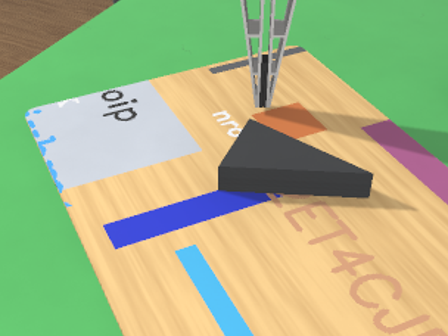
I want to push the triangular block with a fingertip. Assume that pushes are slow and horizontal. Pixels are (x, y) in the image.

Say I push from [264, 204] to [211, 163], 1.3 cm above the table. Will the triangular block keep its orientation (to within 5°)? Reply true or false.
false
